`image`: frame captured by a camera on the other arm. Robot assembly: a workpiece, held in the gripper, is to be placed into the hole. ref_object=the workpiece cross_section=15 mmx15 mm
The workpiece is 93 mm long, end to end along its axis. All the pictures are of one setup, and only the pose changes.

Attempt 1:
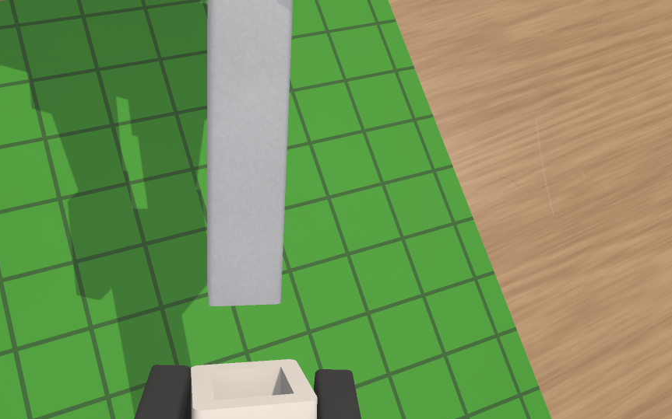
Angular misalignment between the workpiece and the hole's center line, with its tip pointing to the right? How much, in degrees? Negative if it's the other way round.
-1.1
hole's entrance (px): x=250, y=381
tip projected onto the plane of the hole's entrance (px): x=242, y=381
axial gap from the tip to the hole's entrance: 2.07 cm

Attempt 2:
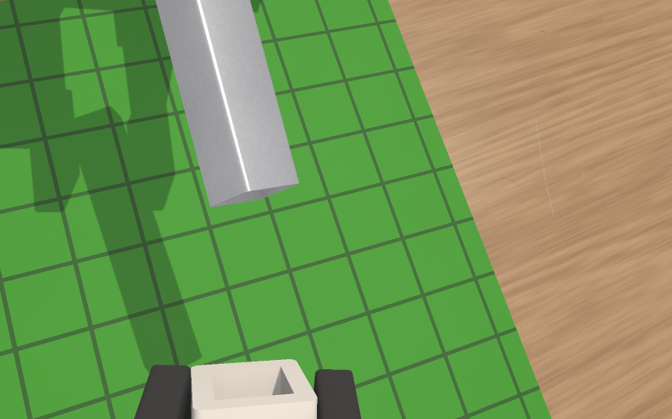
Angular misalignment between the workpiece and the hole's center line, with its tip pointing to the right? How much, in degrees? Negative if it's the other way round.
14.9
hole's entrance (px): x=250, y=381
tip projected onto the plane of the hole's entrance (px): x=254, y=377
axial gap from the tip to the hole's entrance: 4.17 cm

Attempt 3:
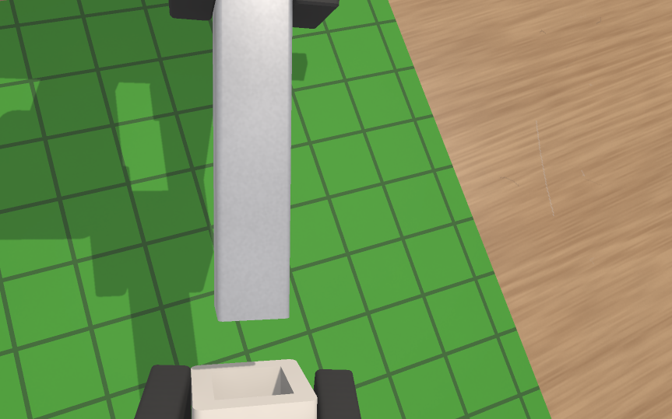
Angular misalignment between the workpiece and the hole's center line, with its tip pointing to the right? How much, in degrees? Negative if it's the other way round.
0.0
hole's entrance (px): x=250, y=381
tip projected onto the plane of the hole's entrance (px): x=250, y=381
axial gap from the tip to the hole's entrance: 1.64 cm

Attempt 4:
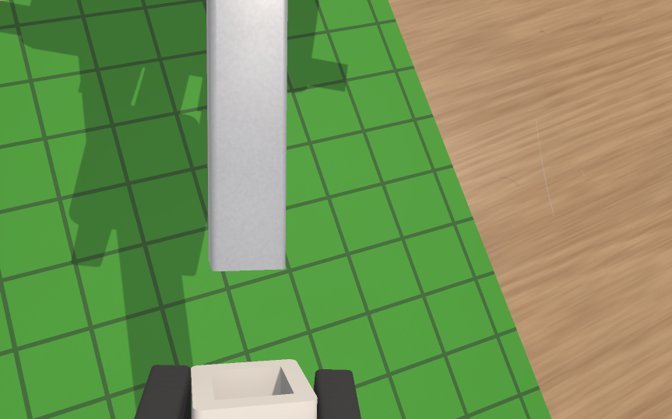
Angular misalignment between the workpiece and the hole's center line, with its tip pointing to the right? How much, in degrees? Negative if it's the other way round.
0.0
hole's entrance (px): x=250, y=381
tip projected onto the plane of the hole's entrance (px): x=245, y=384
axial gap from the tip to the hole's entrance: 2.72 cm

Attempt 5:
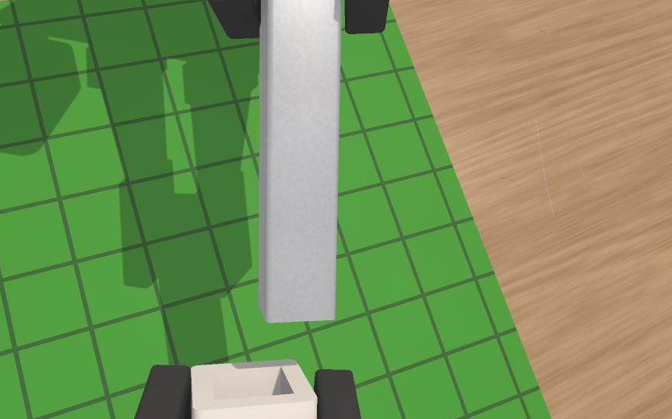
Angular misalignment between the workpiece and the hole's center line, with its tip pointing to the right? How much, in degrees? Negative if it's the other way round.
0.0
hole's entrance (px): x=250, y=381
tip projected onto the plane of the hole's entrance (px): x=294, y=380
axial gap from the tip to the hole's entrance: 1.58 cm

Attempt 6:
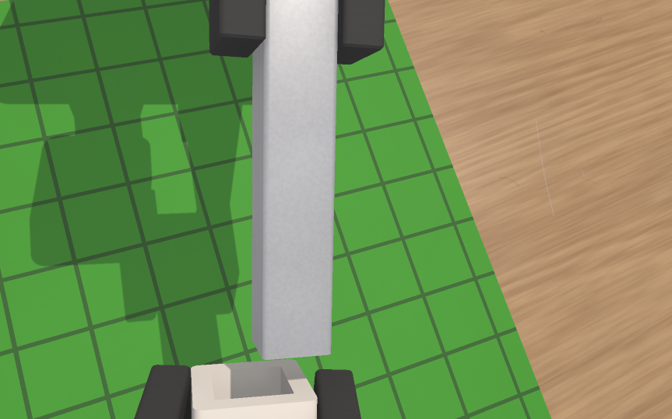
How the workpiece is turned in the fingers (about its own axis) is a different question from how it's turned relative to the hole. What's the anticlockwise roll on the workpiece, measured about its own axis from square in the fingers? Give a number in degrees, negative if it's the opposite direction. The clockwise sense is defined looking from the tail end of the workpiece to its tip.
0.0
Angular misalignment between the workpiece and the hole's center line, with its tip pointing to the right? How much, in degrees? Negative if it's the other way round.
0.0
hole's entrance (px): x=250, y=381
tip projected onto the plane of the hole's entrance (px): x=289, y=382
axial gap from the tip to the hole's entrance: 0.85 cm

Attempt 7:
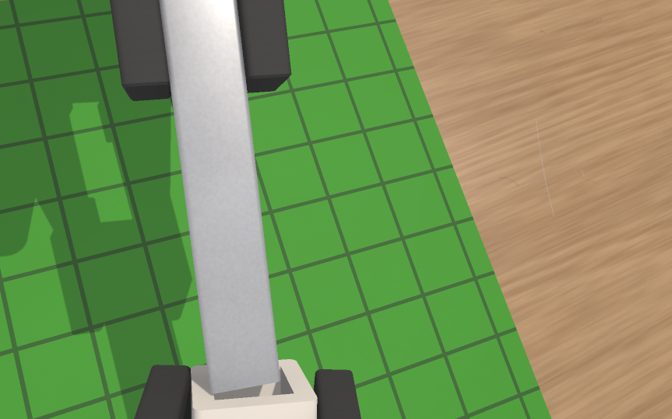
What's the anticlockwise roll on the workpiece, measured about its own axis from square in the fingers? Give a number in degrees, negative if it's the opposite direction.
-0.6
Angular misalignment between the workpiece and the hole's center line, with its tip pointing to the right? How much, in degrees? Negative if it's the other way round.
6.8
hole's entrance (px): x=250, y=381
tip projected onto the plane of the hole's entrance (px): x=243, y=381
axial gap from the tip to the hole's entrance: 0.12 cm
